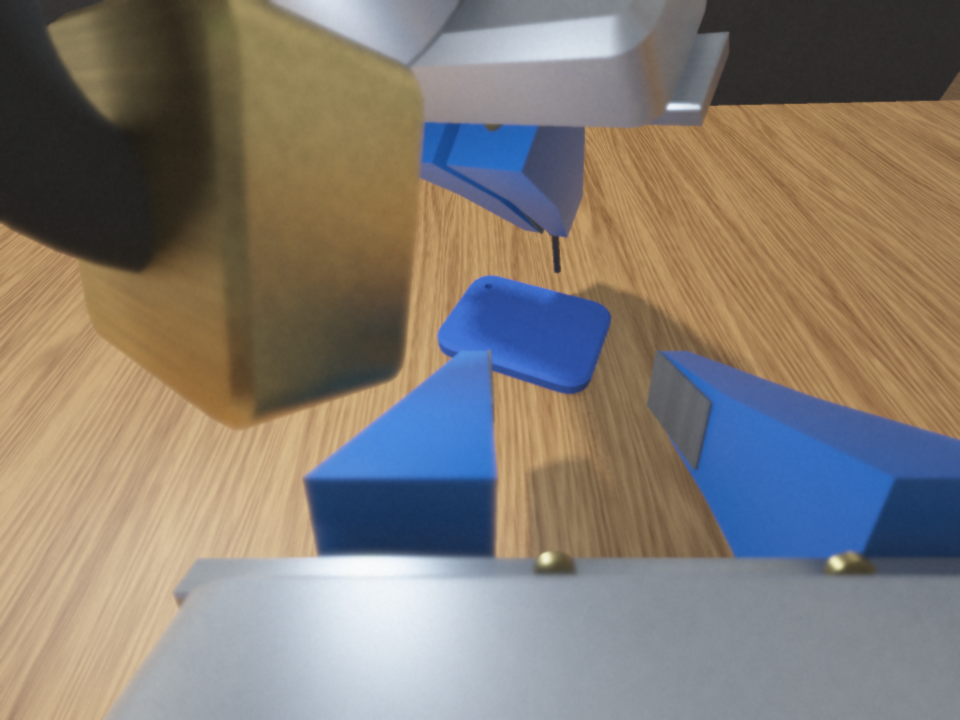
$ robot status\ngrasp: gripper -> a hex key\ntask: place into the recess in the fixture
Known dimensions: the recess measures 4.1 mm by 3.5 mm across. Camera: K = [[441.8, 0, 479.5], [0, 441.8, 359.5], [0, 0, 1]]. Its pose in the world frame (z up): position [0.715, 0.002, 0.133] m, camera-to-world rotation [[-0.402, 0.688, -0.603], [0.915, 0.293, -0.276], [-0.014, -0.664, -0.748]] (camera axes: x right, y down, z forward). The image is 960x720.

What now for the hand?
Swing the hex key's upper end 10° right and 5° towards the camera, pivoting on its tip. Twist it 2° clockwise, as seen from its upper end. Shift the hex key 30.0 mm left and 5.6 mm towards the camera. Then guide it straight in.
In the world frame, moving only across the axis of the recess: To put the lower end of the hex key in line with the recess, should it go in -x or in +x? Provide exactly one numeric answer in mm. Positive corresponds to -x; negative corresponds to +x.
-14.3
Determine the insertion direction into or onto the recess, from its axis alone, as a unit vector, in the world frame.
[0.00, 0.00, -1.00]
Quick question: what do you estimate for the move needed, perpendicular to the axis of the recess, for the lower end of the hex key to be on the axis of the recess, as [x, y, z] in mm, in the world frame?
[14.3, -26.9, 0.0]
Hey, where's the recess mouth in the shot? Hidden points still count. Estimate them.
(488, 286)
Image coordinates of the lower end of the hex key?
(557, 271)
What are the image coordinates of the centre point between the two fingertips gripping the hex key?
(553, 214)
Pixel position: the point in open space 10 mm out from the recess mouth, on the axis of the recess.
(488, 268)
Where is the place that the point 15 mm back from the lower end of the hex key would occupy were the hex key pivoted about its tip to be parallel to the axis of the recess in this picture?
(561, 242)
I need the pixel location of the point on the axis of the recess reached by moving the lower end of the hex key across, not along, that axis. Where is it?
(488, 275)
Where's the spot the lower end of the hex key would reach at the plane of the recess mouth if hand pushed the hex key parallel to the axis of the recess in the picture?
(555, 282)
